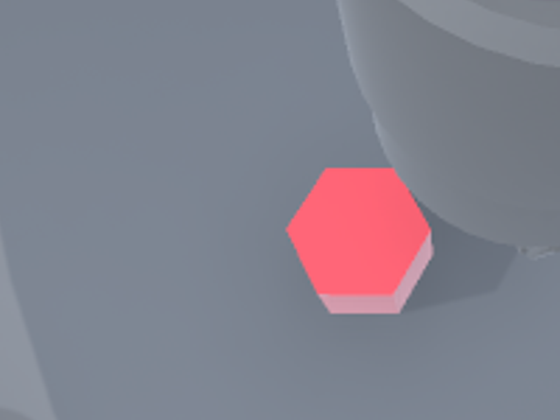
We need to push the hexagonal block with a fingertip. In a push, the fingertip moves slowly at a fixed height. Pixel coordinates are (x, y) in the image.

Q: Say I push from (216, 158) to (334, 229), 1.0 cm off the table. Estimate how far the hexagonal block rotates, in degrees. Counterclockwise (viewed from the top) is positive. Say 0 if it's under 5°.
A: 0
